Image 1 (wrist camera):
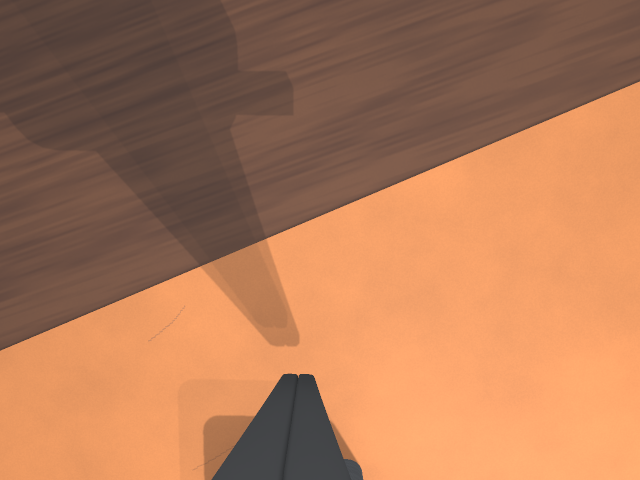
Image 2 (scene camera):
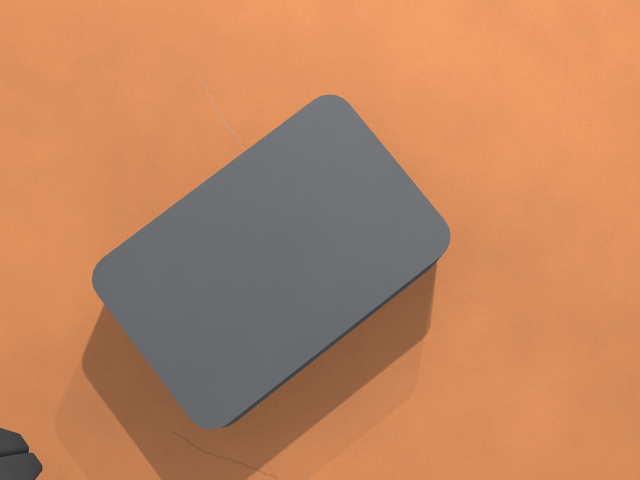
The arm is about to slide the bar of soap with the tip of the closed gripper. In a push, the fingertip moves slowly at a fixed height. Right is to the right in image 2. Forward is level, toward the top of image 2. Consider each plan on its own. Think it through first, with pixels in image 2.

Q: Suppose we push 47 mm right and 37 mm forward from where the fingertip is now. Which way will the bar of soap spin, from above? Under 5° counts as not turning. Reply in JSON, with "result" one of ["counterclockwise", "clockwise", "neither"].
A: Center of mass: (274, 263)
Path: (24, 456) to (186, 331)
The line of the push goes through the center of mass.
That leaves almost no lever to turn it.
Answer: {"result": "neither"}

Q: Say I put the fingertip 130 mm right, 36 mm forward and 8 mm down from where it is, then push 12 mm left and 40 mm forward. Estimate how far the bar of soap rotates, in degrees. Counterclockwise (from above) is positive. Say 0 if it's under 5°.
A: Center of mass: (274, 263)
Path: (460, 333) to (420, 207)
Looking along the push, its line passes 49 mm right of the center of mass.
Pushing on the right turns it counterclockwise.
Answer: 23
